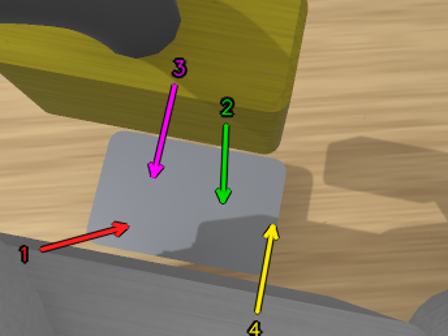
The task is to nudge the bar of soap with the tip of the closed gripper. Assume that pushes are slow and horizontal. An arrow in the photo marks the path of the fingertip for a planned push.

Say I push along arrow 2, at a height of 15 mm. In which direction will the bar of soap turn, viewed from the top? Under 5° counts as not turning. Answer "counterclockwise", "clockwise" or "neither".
clockwise
